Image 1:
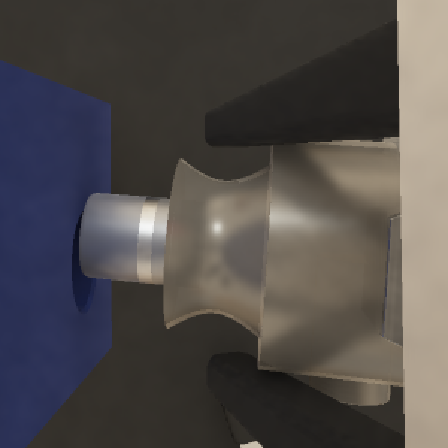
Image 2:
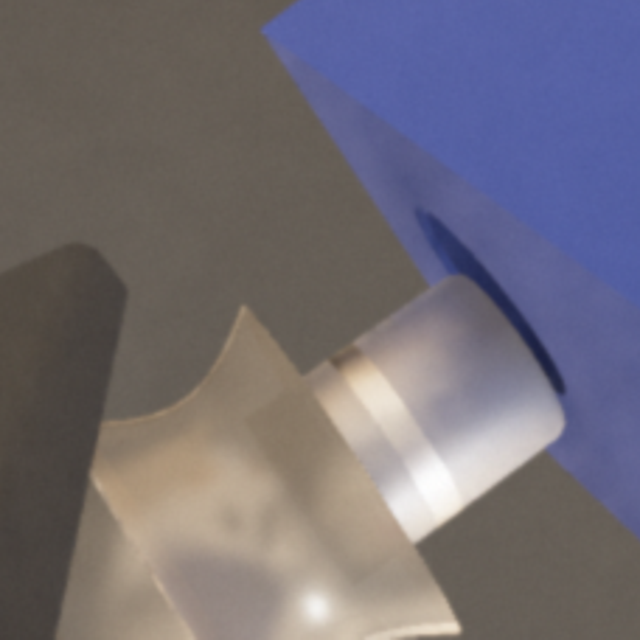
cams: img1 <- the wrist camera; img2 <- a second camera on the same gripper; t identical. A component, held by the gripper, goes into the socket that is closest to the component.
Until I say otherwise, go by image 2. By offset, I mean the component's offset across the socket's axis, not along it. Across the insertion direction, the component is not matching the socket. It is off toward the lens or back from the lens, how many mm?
Back from the lens, 1.8 mm.
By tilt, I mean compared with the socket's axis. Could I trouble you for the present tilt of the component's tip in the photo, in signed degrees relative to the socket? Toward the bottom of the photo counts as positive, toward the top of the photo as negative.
+4°
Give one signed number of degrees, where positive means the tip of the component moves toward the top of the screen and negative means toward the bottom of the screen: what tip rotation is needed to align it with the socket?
4
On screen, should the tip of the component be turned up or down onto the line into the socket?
up
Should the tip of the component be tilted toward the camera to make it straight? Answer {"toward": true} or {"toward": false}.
{"toward": true}
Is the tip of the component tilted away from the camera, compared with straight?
Yes
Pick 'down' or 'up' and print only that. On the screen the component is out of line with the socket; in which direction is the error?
down
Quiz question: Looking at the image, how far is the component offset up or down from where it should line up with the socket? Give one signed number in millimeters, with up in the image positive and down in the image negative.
-2.6 mm
